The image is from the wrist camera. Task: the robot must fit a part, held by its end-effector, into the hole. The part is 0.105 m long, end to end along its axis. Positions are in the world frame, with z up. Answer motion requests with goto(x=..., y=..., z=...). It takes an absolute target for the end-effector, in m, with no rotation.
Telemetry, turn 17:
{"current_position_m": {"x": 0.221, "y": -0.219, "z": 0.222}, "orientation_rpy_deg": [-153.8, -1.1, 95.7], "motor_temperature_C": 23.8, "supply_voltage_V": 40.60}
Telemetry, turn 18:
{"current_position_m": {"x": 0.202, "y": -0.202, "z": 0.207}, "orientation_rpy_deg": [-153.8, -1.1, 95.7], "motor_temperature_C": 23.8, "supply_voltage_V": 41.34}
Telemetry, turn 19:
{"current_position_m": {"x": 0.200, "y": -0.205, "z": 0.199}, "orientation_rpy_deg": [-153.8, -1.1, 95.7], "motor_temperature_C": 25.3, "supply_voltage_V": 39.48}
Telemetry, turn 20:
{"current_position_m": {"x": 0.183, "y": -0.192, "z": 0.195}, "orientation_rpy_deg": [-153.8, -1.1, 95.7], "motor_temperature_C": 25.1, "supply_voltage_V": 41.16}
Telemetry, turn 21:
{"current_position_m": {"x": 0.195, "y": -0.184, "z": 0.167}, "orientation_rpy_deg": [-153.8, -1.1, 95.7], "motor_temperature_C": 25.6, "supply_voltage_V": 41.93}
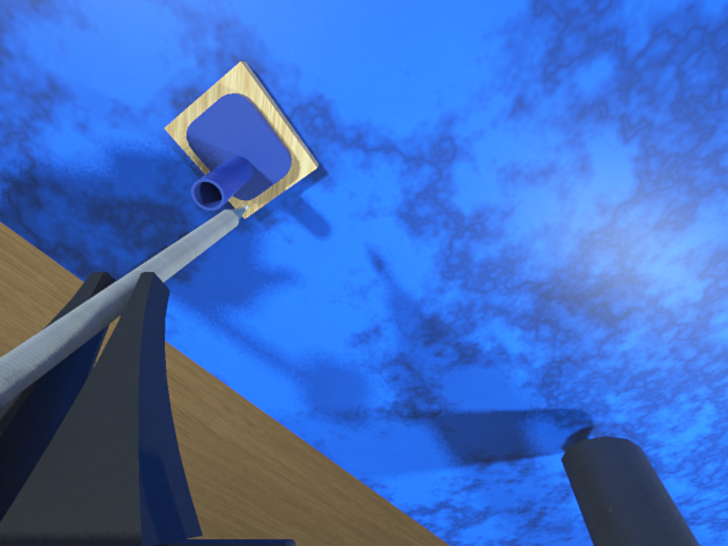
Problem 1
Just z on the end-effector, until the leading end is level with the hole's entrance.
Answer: goto(x=0.195, y=-0.184, z=0.155)

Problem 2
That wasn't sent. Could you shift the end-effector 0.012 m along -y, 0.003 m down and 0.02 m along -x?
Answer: goto(x=0.175, y=-0.196, z=0.164)

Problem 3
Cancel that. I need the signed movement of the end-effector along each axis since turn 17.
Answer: {"x": -0.026, "y": 0.035, "z": -0.055}
